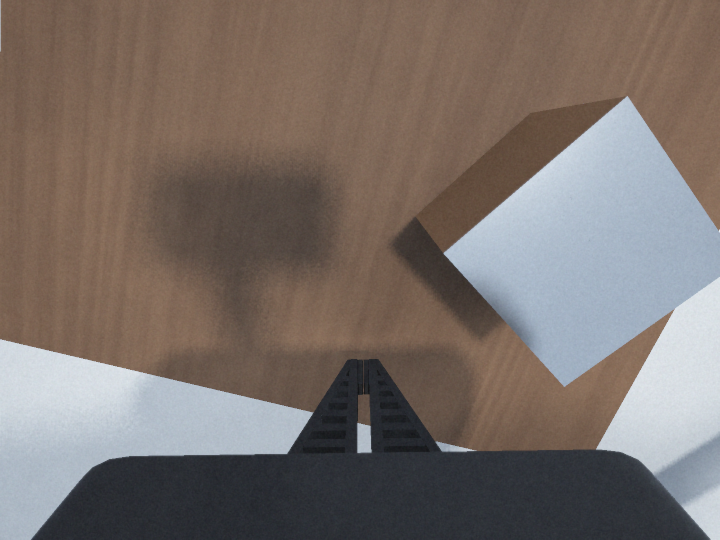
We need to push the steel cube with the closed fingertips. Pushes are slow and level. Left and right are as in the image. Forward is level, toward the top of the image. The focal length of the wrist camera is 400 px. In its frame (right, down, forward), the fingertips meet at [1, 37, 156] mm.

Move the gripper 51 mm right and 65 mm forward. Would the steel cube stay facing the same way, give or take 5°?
No
